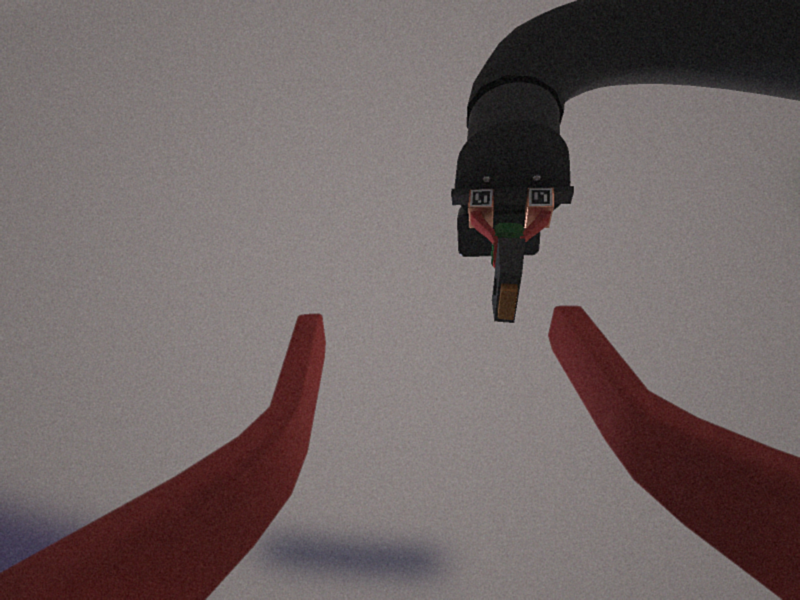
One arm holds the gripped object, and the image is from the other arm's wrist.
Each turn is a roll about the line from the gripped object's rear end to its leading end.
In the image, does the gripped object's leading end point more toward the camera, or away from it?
Toward
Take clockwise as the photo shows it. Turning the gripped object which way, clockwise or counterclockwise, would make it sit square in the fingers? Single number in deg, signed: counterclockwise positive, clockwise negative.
3
